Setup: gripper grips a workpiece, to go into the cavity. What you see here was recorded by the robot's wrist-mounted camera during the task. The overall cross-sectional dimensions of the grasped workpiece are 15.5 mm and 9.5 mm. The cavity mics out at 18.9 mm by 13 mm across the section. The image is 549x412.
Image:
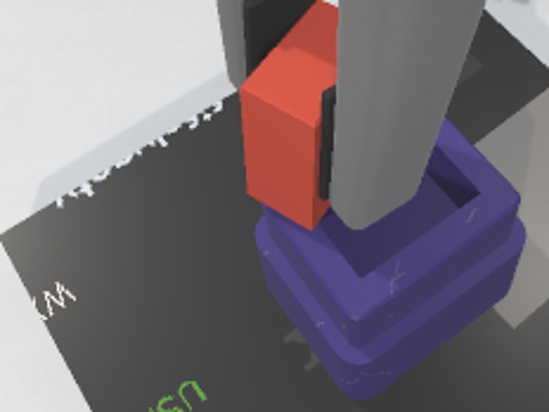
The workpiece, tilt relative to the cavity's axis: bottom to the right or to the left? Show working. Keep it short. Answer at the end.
Bottom at (313, 168)
20 mm back along its center line: (316, 72)
If it were straight, that would be at (302, 82)
The difference has a component of 14.1 px to the right
At about 9.05 px/mm, that's 14.1 / 9.05 = 1.6 mm
Its rear end leans asin(1.6 / 20) = 5° that way, so its bottom points to the left
Answer: left

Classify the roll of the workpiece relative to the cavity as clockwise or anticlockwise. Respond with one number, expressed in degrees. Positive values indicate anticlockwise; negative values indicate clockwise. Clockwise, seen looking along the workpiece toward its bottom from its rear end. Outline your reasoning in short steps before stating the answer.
Across its bottom, its midline runs from (282, 151) to (344, 186)
Matched to the cavity, that would run from (292, 143) to (334, 195)
So it's rolled about 22° anticlockwise
Answer: 22

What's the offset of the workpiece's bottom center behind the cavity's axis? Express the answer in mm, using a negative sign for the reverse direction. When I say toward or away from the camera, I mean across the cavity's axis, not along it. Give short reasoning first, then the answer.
Bottom at (313, 168), cavity at (389, 196)
Gap along the axis ≈ 1.0 mm
Pushed straight in, it lands at (313, 172)
Its miss has a component of 27.6 px away from the viewer
Scale that way ≈ 7.06 px/mm
Offset = 27.6 / 7.06 = 3.9 mm
Answer: 3.9

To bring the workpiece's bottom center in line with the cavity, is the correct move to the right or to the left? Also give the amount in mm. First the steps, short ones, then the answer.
Bottom at (313, 168), cavity at (389, 196)
Gap along the axis ≈ 1.0 mm
Pushed straight in, it lands at (313, 172)
Its miss has a component of 74.8 px to the left
Scale that way ≈ 7.86 px/mm
Offset = 74.8 / 7.86 = 9.5 mm
Answer: right, 9.5 mm

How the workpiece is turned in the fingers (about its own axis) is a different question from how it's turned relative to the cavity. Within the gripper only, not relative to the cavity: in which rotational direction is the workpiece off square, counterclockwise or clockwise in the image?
Counterclockwise

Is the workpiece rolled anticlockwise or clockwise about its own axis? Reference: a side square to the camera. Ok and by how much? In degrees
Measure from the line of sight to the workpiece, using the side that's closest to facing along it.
clockwise, 31 deg

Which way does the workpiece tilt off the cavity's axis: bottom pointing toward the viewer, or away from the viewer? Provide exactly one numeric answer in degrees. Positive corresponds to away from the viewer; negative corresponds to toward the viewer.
-4

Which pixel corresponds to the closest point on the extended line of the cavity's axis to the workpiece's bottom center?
(389, 193)
